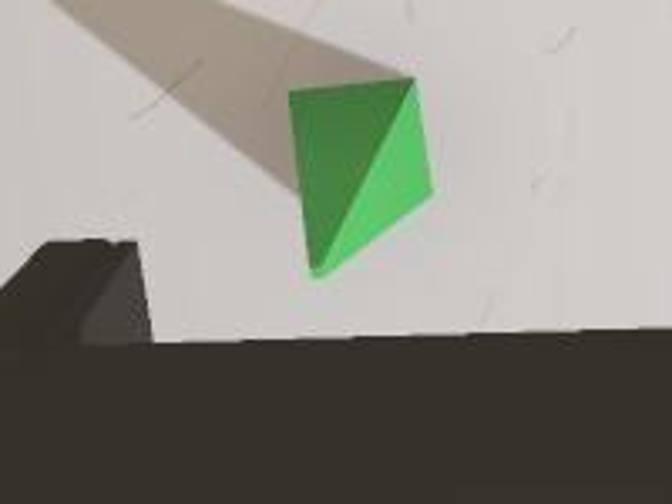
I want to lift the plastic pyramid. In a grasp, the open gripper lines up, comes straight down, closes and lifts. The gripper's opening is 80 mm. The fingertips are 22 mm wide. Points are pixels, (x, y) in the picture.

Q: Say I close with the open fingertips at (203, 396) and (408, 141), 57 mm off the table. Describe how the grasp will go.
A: It's held firmly, and lifts cleanly.
